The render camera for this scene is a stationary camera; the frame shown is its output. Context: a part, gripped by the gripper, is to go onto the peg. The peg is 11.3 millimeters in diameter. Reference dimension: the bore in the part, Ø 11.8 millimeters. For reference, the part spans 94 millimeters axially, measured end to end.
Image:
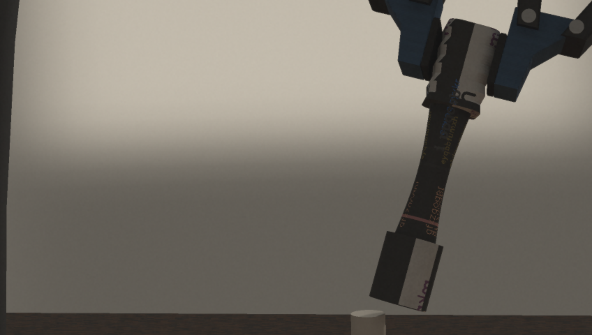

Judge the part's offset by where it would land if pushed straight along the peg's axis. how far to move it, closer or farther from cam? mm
farther, 3.3 mm
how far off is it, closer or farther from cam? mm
closer, 3.3 mm
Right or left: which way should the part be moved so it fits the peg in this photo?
left
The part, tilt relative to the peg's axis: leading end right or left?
Left
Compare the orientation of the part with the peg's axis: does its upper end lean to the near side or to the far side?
Far side
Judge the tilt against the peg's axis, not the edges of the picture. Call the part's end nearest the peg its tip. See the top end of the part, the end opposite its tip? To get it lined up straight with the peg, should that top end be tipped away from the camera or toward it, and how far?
Toward the camera, 10 degrees.
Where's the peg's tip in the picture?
(368, 313)
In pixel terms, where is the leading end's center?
(397, 304)
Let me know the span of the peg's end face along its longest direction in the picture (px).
34 px
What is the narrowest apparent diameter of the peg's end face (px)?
7 px
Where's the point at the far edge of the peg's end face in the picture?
(368, 309)
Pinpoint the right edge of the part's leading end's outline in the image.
(425, 312)
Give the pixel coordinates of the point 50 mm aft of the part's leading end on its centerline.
(437, 156)
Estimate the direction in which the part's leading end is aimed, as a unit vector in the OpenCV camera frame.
[-0.27, 0.96, -0.07]
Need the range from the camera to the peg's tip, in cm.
35.6 cm
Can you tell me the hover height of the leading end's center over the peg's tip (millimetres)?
3.7 mm
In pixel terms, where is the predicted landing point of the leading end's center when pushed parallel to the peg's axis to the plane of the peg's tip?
(397, 315)
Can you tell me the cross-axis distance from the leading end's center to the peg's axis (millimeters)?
10.2 mm
